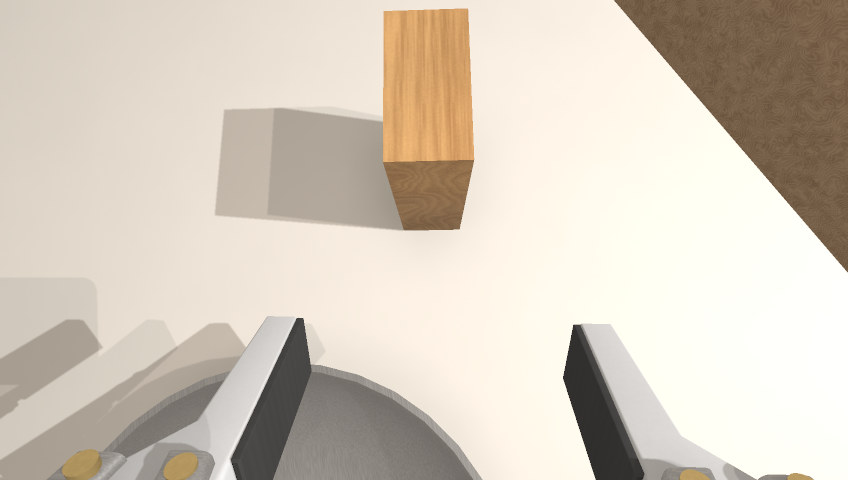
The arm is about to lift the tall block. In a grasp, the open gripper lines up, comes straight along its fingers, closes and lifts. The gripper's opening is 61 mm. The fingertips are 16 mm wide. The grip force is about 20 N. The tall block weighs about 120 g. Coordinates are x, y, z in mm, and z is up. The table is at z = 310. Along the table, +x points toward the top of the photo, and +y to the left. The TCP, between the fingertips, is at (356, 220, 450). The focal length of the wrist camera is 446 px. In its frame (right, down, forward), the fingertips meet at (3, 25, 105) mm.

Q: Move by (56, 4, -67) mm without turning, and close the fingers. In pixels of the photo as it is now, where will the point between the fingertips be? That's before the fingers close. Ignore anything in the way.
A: (426, 203)

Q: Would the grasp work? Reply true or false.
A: false
